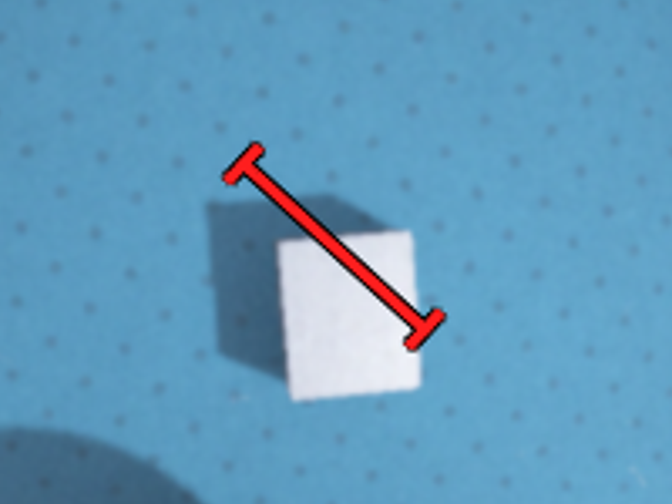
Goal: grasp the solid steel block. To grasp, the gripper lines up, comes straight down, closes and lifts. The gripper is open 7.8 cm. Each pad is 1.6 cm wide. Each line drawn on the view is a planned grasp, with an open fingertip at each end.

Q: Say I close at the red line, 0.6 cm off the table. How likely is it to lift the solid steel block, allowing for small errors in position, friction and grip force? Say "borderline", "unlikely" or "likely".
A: unlikely
